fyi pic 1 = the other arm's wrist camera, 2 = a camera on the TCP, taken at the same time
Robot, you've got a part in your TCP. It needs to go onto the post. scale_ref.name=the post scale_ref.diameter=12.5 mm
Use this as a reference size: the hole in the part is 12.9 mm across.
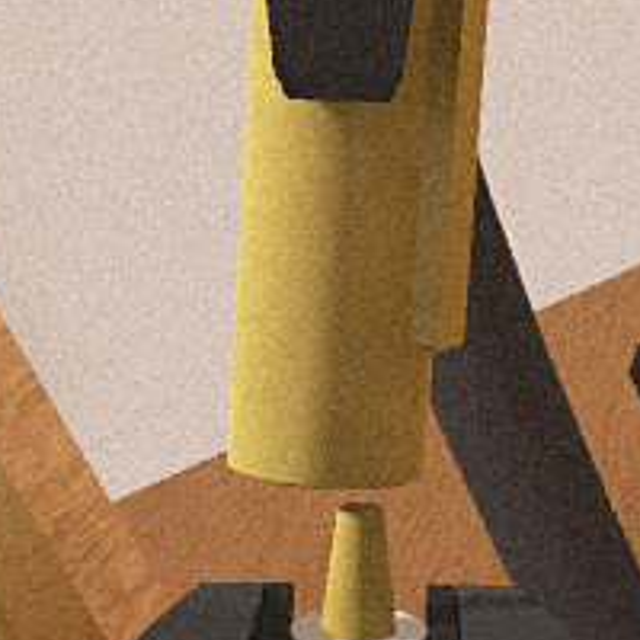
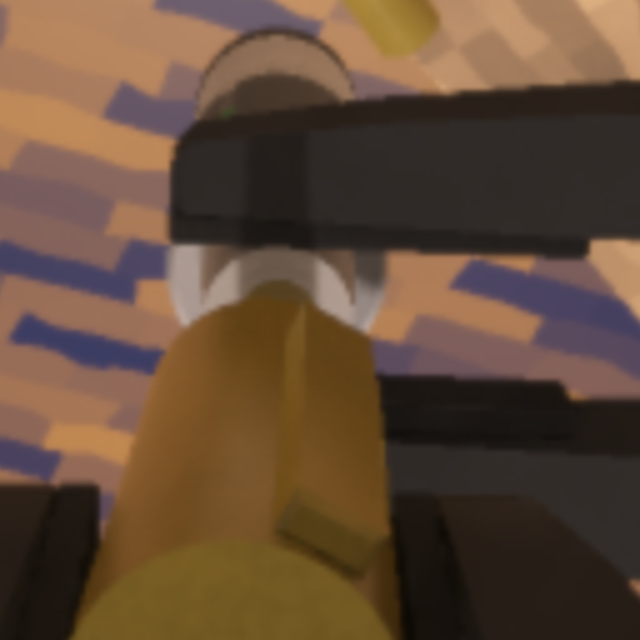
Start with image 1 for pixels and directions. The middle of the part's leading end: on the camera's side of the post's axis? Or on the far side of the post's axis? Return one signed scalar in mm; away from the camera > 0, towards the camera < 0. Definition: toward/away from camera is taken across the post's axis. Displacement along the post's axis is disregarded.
+0.9
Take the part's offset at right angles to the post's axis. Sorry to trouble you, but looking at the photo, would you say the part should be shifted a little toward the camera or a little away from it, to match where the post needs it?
toward
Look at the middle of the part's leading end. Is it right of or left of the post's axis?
Left
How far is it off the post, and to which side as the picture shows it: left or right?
2.9 mm to the left
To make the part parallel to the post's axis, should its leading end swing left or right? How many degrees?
Right, 2.7°
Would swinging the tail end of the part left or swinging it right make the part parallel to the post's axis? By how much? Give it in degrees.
Left, 2.7°
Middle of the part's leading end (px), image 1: (325, 467)
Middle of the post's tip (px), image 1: (361, 508)
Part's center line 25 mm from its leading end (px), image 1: (345, 158)
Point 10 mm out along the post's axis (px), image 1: (363, 386)
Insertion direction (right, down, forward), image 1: [-0.02, 0.99, 0.14]
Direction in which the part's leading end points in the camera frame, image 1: [-0.07, 0.99, 0.11]
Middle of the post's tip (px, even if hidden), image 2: (278, 358)
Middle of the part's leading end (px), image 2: (264, 411)
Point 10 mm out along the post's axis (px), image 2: (278, 400)
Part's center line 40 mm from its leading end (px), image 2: (243, 606)
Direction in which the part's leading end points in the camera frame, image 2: [-0.03, -0.11, 0.99]
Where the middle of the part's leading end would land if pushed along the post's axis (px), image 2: (264, 398)
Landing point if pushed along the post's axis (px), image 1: (325, 504)
